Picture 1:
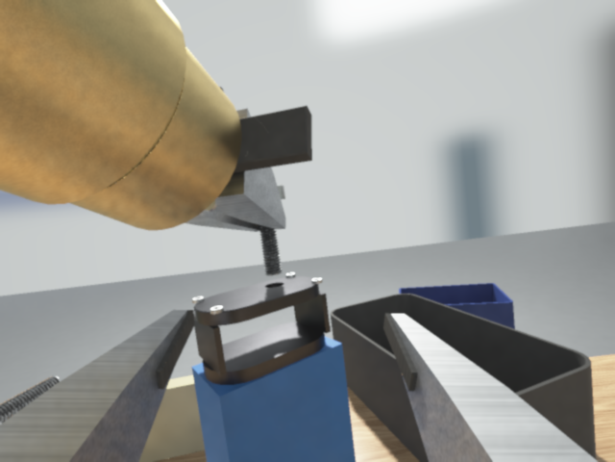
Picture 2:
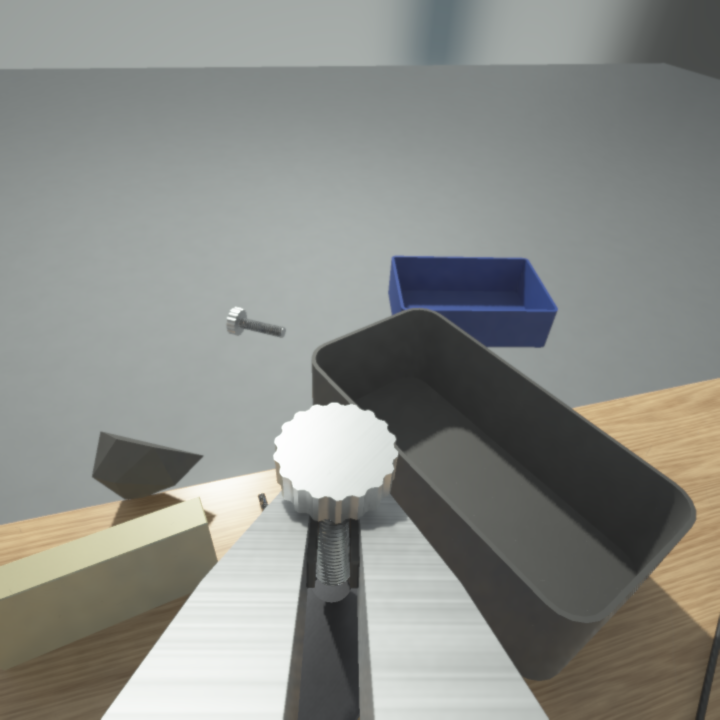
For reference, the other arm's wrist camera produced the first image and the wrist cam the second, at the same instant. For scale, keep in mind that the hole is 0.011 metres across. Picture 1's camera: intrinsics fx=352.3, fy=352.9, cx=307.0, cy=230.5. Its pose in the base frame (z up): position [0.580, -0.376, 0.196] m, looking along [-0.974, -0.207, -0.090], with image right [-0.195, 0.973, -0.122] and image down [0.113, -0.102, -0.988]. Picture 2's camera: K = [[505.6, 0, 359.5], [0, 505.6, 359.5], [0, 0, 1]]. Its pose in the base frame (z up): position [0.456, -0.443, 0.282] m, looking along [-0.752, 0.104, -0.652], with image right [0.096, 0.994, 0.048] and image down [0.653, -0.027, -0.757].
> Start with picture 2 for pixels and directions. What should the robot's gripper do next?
It's lined up and straight, so guide it straight in.
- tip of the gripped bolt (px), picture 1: (273, 273)
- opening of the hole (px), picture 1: (274, 285)
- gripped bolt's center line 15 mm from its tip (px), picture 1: (270, 247)
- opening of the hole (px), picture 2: (331, 581)
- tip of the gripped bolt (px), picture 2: (333, 568)
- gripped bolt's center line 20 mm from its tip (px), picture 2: (334, 526)
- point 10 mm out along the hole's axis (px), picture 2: (332, 562)
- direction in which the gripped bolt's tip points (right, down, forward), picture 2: [-0.05, 0.76, 0.65]
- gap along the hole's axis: 6.4 mm
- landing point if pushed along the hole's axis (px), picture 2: (332, 580)
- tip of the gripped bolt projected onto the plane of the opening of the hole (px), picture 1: (275, 284)
